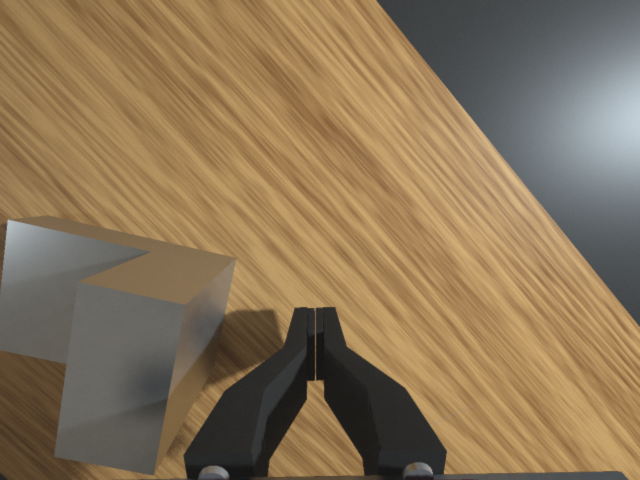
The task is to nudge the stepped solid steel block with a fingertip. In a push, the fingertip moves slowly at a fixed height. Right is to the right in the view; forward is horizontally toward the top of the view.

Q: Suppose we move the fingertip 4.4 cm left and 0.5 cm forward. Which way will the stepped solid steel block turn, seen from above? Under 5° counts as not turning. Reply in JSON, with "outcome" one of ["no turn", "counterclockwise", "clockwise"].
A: {"outcome": "no turn"}

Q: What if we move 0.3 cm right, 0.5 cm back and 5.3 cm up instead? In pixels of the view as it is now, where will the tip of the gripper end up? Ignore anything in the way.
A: (332, 458)

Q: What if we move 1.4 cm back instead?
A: (315, 368)

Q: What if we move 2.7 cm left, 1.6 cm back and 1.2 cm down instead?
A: (247, 358)
